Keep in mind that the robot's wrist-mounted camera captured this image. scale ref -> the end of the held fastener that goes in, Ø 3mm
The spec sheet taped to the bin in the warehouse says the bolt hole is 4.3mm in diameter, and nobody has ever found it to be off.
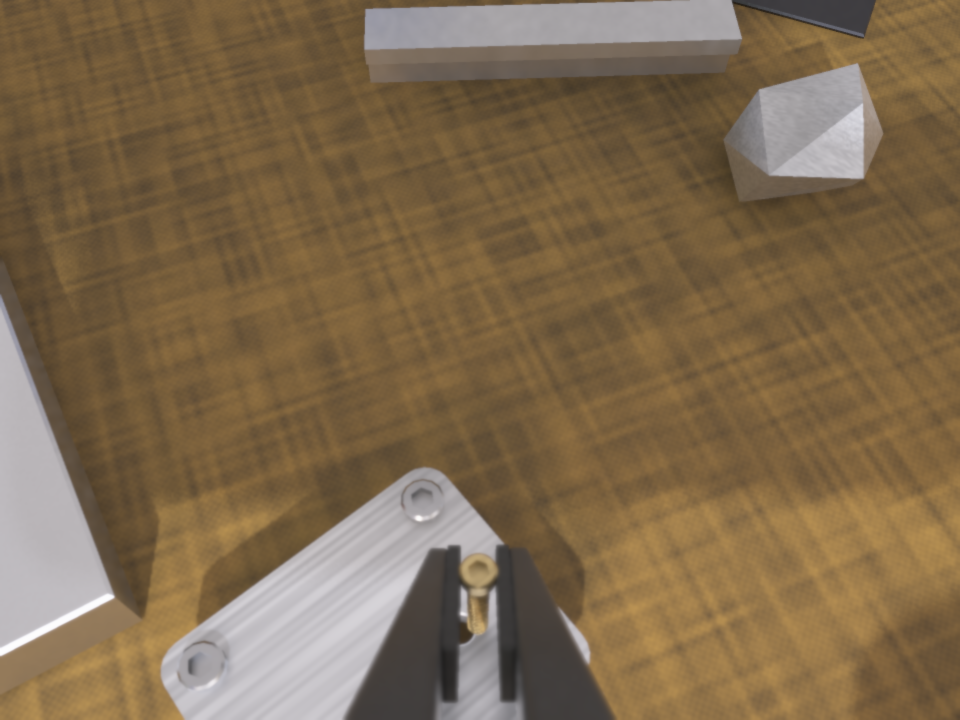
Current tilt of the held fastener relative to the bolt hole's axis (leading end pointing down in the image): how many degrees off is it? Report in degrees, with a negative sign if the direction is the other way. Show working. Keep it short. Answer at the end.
Leading end at (477, 624)
20 mm back along its center line: (478, 574)
If it were straight, that would be at (477, 582)
The difference has a component of 8.4 px up in the image
At about 8.03 px/mm, that's 8.4 / 8.03 = 1.0 mm
Its upper end leans asin(1.0 / 20) = 3° that way, so its leading end points down in the image
Answer: +3
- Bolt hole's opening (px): (459, 629)
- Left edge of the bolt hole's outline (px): (445, 629)
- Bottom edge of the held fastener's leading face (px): (477, 635)
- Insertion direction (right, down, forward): [0.00, 0.51, 0.86]
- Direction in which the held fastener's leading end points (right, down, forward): [-0.01, 0.55, 0.84]
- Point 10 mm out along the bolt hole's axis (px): (458, 610)
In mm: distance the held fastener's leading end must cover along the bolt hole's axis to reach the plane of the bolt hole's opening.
Can't tell exactly when looking along the axis: probably 0 to 7 mm. A look from the side would settle it.
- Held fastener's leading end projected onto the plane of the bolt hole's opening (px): (477, 628)
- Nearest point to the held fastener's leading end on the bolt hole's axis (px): (459, 624)
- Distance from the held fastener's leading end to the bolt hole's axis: 2.6 mm
